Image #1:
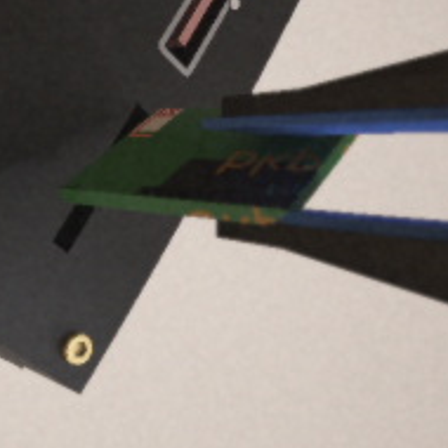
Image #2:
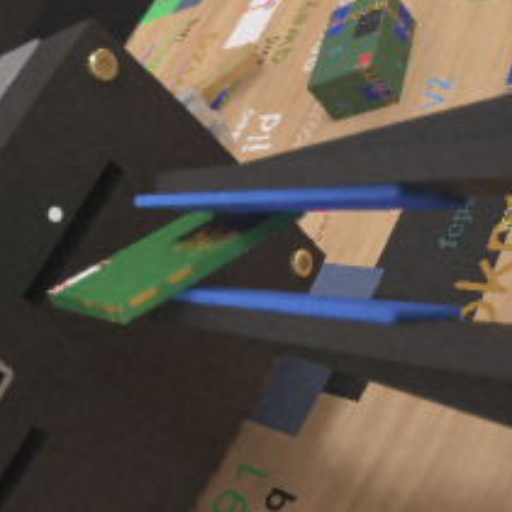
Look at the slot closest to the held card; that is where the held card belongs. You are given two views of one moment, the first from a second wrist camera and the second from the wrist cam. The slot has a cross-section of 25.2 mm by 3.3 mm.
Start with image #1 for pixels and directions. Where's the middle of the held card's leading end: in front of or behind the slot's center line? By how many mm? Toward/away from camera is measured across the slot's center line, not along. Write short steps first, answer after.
Image #1: leading end at (115, 151), slot at (103, 176)
Image #2: leading end at (122, 258), slot at (75, 232)
Let g be the gap along the axis, d the offset away from image #1's camera, and s the offset downward in image #1
s ≈ -3.6 mm
In image #1 it looks 1.4 mm out along the axis: 0.57 g + 0.82 d + 0.02 s = 1.4
In image #2 it looks 6.6 mm out along the axis: 0.5 g - 0.87 d + 0.04 s = 6.6
Solving: g = 7.5 mm, d = -3.4 mm
Final answer: in front, 3.4 mm

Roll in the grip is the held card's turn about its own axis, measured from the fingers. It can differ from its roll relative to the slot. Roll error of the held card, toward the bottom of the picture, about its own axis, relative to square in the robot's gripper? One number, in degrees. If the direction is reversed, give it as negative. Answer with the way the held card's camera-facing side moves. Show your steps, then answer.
Across its leading end, its midline runs from (113, 145) to (117, 158)
Square in the fingers, that would run from (115, 144) to (114, 159)
So it's rolled about 30° toward the bottom of the picture
Final answer: 30

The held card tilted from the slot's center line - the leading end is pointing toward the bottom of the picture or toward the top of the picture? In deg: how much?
up, 1°

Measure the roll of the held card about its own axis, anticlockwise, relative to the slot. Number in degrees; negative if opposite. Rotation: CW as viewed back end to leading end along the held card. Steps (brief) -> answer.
Across its leading end, its midline runs from (113, 145) to (117, 158)
Matched to the slot, that would run from (111, 147) to (118, 156)
So it's rolled about 26° clockwise
Final answer: -26

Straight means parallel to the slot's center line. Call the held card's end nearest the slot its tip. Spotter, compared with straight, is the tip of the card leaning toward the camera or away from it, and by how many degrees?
Toward the camera, 15°
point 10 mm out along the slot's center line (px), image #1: (144, 179)
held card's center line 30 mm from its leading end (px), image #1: (315, 162)
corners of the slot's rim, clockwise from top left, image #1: (137, 103), (150, 116), (67, 253), (52, 241)
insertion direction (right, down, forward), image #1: [-0.50, -0.02, 0.86]
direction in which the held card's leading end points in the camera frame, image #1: [-0.71, -0.05, 0.70]
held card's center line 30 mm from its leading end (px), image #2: (209, 258)
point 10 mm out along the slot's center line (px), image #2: (112, 232)
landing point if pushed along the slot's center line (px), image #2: (94, 257)
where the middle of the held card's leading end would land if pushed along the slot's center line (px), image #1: (85, 151)

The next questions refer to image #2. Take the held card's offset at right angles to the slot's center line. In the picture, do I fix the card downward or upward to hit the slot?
Fix it upward in the picture.
